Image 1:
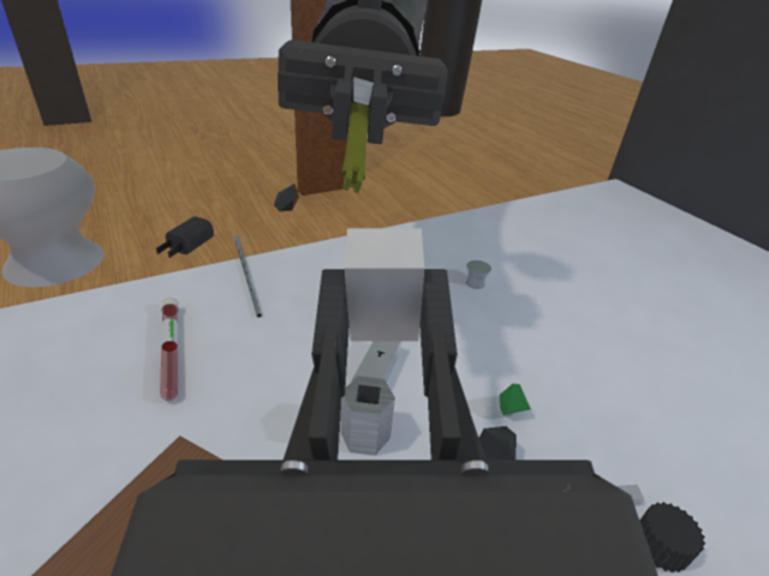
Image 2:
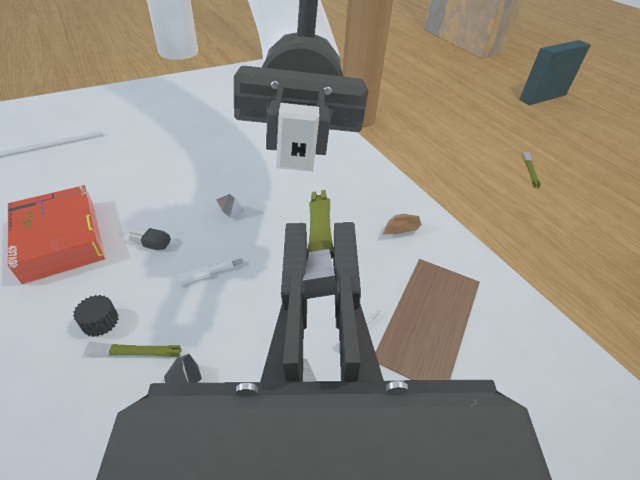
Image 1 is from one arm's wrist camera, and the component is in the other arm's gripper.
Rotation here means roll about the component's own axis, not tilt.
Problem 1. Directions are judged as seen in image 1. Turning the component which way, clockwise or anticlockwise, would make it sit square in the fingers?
Anticlockwise

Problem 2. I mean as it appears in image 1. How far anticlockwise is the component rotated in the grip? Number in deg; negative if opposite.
-10

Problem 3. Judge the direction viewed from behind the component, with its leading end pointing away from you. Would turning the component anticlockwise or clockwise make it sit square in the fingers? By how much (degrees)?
10 degrees clockwise
